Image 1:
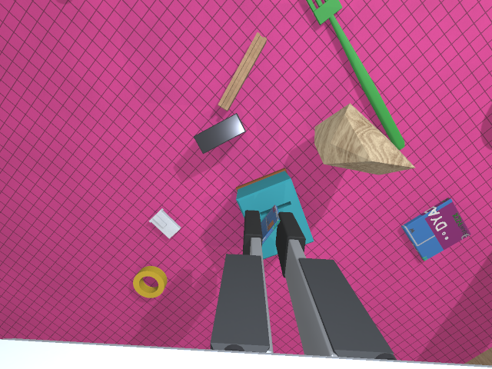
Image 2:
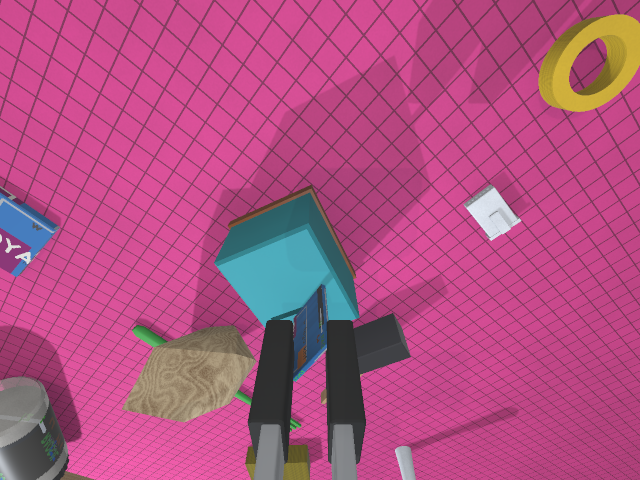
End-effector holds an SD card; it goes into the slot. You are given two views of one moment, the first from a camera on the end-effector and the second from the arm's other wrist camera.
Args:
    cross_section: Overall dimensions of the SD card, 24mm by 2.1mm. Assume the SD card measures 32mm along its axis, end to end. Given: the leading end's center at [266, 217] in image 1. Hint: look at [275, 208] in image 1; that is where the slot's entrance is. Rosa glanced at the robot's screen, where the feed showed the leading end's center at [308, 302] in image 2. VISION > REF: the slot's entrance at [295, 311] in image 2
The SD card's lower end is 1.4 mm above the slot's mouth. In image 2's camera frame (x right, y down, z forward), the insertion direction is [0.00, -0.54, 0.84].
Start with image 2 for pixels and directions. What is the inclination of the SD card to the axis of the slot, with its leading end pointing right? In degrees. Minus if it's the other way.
-2
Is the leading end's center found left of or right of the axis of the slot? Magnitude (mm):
right, 6.0 mm
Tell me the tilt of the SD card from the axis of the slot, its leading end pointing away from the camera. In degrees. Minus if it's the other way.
-2
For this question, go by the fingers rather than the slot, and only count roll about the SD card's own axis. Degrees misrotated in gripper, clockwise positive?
+32°
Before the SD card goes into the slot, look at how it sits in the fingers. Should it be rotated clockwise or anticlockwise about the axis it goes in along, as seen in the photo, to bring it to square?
It should be rotated anticlockwise.
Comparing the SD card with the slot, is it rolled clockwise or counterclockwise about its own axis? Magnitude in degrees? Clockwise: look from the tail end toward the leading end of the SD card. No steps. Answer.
counterclockwise, 33°
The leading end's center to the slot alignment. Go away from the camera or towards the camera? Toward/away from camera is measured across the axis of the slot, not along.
away
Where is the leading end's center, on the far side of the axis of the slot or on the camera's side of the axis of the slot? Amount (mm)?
camera's side, 7.6 mm
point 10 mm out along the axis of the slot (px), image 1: [277, 213]
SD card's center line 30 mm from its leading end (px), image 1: [268, 233]
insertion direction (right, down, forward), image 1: [0.02, -0.27, 0.96]
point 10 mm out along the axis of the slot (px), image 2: [293, 328]
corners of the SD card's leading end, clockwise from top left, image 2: [321, 283], [325, 285], [297, 319], [293, 317]
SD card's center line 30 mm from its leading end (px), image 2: [309, 359]
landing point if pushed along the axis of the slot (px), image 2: [308, 300]
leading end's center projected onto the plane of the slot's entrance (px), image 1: [266, 216]
